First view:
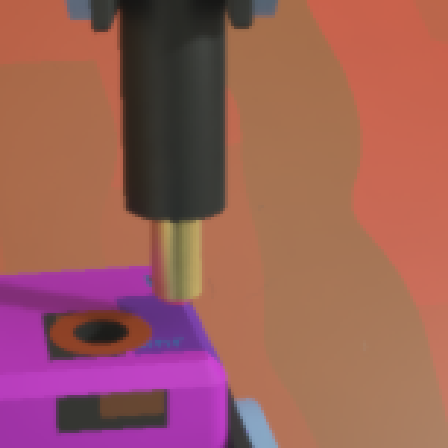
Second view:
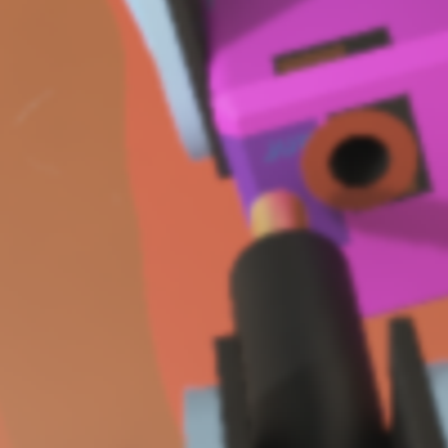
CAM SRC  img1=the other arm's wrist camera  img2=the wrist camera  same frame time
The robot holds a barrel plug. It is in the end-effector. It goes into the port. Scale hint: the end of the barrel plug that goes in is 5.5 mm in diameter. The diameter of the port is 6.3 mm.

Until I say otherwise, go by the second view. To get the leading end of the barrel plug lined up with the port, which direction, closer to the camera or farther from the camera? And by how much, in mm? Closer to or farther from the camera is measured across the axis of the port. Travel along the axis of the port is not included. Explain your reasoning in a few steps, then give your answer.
The second view: tip at (277,210), port at (359,161)
The first view: tip at (176,297), port at (100,332)
Let g be the gap along the axis, d the offset away from the second view's camera, and s the offset to the right in the second view
s ≈ -8.7 mm
In the second view it looks 2.6 mm out along the axis: 0.55 g + 0.84 d + 0.04 s = 2.6
In the first view it looks 3.7 mm out along the axis: 0.9 g + 0.44 d - 0.02 s = 3.7
Solving: g = 3.2 mm, d = 1.4 mm
So: closer, 1.4 mm
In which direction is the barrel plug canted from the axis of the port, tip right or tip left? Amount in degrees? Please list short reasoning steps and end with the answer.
Tip at (277,210)
30 mm back along its center line: (315,426)
If it were straight, that would be at (314,425)
The difference has a component of 1.3 px right
At about 12.66 px/mm, that's 1.3 / 12.66 = 0.1 mm
Its back end leans asin(0.1 / 30) = 0° that way
So: 0 degrees
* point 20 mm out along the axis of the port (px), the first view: (95,161)
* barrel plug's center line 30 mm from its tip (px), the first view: (172,32)
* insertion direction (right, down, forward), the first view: [0.05, 0.96, 0.27]
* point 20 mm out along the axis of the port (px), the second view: (392,286)
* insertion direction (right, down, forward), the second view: [-0.09, -0.38, 0.92]
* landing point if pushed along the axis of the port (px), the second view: (274,191)
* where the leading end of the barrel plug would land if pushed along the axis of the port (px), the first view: (177,323)
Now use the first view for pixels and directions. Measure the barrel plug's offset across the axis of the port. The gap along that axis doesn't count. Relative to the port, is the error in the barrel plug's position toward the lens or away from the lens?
Away from the lens
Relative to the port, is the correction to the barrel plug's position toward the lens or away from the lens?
Toward the lens
